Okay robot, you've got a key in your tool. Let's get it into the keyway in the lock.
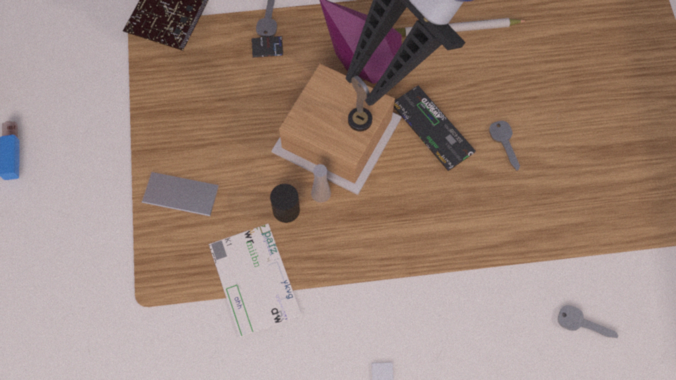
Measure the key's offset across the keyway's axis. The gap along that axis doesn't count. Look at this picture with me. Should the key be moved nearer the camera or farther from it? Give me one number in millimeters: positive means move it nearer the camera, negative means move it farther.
+6.0 mm
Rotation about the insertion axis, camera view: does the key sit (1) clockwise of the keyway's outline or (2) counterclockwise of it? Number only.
1
